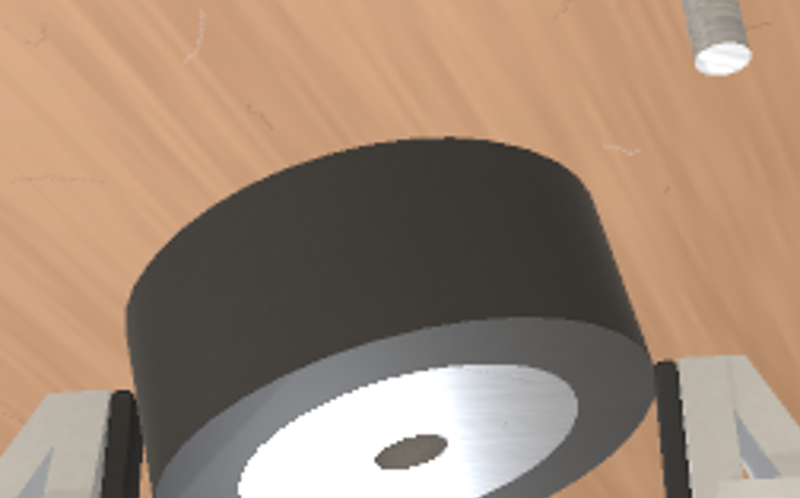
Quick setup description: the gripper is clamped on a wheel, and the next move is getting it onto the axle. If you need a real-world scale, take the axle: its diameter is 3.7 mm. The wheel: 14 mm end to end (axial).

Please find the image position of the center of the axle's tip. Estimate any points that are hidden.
(723, 59)

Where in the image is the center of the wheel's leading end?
(363, 271)

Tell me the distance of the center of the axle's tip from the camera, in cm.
12.3 cm

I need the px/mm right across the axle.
15.2

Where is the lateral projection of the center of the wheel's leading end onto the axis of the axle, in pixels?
(731, 97)

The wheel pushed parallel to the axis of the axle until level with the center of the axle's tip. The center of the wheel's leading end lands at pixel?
(360, 234)

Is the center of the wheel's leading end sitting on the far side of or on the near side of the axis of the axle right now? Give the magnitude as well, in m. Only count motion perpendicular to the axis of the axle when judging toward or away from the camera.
0.0171 m to the far side

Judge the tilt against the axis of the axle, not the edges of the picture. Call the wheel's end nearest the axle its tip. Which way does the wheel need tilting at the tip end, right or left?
Right

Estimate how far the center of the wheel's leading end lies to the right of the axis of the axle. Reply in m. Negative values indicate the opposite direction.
-0.0267

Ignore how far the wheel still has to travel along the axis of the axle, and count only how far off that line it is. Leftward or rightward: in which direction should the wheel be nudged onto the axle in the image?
Rightward
